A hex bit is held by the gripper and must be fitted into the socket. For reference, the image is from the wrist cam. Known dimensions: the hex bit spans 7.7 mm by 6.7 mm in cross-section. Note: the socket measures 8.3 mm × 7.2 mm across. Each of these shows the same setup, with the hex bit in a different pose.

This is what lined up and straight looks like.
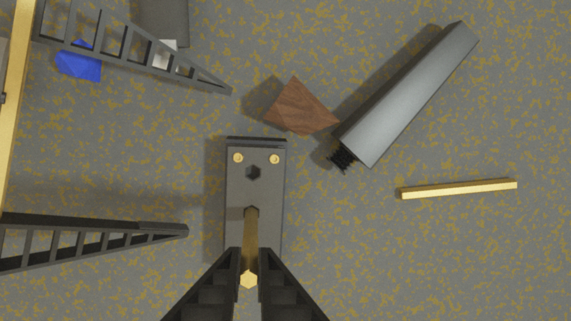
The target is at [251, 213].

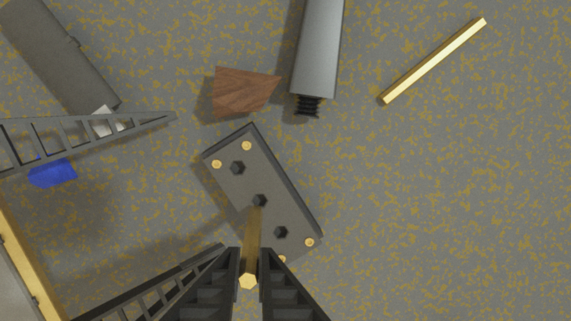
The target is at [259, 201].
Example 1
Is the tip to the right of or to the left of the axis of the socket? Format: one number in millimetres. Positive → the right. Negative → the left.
-1.8
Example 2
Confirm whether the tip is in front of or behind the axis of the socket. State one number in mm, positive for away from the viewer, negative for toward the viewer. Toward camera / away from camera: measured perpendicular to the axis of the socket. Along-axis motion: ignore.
3.5
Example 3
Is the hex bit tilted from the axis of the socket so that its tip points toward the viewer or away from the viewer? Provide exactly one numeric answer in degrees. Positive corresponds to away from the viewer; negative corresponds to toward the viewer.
-1
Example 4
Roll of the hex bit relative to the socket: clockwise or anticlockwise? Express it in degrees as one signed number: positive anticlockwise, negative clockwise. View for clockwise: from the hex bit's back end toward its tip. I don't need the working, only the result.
-19
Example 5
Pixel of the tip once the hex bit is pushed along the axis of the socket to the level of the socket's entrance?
[256, 206]
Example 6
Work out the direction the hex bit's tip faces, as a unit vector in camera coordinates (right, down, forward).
[-0.04, -0.21, 0.98]

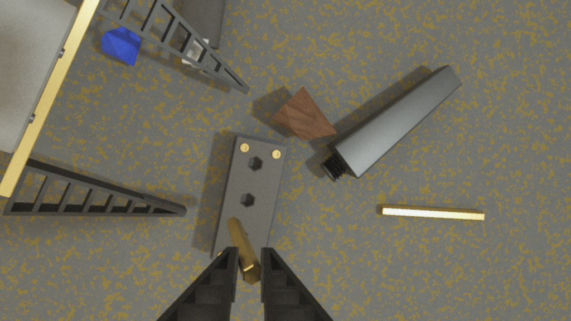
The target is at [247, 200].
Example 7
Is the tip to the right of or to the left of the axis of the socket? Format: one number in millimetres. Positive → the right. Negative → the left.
-7.9
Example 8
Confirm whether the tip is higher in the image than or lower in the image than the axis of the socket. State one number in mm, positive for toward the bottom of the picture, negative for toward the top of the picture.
8.5
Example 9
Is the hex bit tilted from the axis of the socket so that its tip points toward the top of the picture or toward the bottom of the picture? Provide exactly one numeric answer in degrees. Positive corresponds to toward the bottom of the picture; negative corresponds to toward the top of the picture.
-2
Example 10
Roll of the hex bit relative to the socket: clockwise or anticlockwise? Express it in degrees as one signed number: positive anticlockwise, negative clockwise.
9
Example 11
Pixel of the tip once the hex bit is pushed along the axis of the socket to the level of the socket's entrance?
[234, 214]
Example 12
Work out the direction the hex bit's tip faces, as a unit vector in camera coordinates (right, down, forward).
[-0.23, -0.09, 0.97]

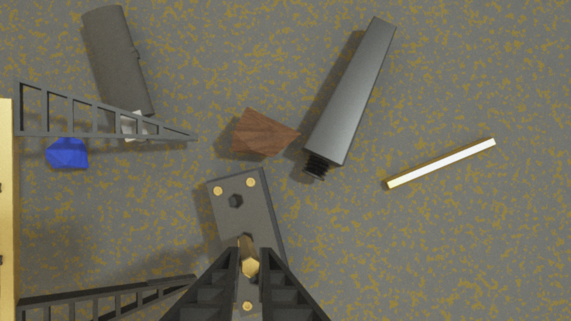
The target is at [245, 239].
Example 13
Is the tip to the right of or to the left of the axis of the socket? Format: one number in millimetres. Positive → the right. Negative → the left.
0.1
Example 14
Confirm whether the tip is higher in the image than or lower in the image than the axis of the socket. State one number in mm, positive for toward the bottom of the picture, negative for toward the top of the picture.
-0.1
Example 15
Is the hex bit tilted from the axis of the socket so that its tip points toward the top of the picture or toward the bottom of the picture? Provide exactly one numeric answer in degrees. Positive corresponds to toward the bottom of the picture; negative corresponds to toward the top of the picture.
2
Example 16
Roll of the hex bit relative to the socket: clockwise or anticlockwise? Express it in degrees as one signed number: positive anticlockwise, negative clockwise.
-17
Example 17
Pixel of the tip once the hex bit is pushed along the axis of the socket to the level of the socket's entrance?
[245, 239]
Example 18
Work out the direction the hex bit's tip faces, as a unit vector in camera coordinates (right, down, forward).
[-0.14, 0.09, 0.99]

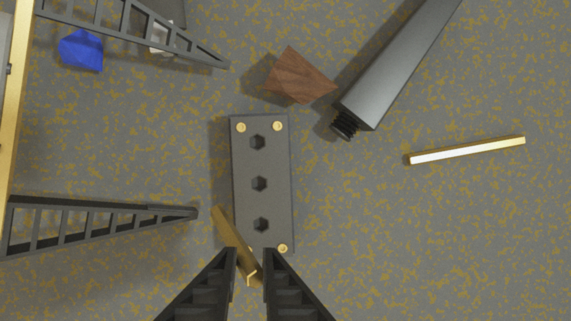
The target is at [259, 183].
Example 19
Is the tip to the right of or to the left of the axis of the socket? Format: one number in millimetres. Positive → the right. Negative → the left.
-22.8
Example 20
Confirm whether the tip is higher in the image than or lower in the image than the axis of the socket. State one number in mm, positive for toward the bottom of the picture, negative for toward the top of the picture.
14.3
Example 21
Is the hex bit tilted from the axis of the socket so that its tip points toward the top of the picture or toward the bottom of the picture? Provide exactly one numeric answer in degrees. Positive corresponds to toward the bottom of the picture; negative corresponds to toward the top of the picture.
-9
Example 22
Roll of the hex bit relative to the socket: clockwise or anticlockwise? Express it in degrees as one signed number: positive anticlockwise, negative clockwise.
-1
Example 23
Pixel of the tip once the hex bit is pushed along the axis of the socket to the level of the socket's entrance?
[216, 210]
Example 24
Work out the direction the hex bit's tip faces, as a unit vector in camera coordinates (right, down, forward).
[-0.36, -0.21, 0.91]

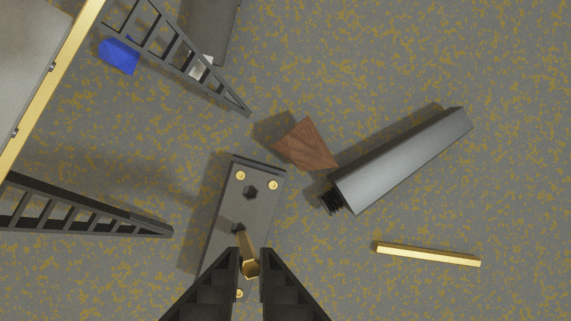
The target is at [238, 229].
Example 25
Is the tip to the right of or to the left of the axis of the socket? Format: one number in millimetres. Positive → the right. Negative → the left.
2.1
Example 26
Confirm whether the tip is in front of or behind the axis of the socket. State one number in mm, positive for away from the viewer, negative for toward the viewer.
0.5
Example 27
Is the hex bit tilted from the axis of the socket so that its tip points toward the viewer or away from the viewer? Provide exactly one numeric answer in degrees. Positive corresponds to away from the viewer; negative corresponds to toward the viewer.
8
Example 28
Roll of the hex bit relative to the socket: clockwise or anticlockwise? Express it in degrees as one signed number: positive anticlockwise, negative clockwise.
0
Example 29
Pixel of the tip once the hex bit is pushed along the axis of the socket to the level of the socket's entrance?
[242, 230]
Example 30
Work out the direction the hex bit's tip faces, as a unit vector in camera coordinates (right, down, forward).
[-0.16, 0.04, 0.99]

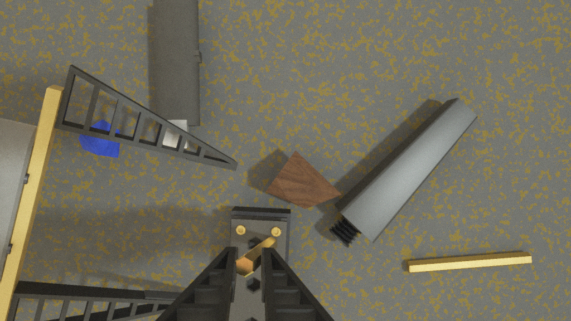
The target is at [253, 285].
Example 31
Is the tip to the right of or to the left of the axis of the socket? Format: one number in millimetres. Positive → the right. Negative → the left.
4.9
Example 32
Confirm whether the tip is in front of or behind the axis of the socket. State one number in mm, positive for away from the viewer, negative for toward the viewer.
-25.0
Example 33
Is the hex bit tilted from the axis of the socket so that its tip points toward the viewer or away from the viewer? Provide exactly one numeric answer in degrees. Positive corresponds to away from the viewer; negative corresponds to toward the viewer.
8
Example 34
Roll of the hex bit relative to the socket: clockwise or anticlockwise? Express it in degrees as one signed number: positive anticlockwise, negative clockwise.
5
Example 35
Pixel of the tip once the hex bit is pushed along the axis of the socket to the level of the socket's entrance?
[271, 243]
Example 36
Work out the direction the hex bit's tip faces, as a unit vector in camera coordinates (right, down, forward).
[0.09, 0.10, 0.99]
